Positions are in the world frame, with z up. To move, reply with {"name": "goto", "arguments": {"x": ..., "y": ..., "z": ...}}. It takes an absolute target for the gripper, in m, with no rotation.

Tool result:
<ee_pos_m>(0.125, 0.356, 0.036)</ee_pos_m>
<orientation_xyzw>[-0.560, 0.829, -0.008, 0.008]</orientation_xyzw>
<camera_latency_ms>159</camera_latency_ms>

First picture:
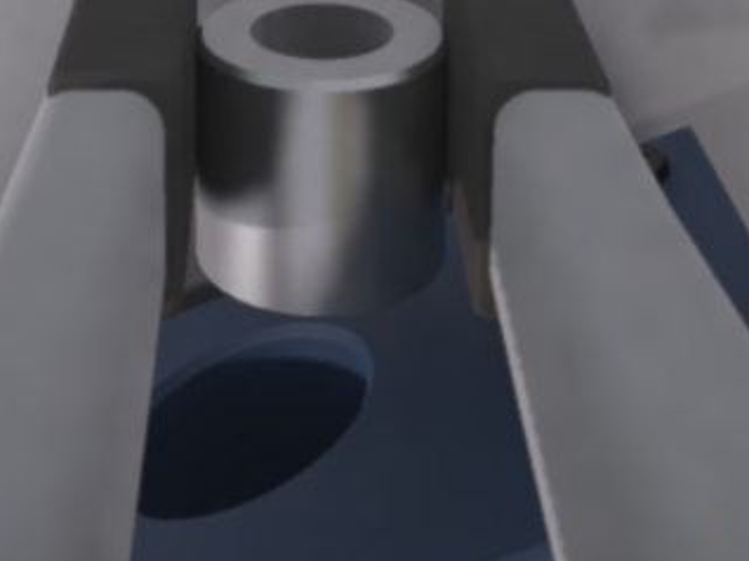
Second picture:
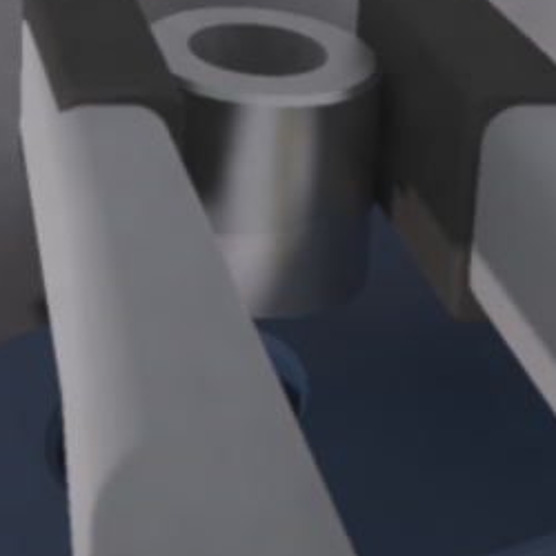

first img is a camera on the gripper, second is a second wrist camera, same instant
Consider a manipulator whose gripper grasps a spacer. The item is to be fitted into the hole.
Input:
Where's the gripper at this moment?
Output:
(0.125, 0.356, 0.036)
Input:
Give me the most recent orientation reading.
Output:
[-0.560, 0.829, -0.008, 0.008]
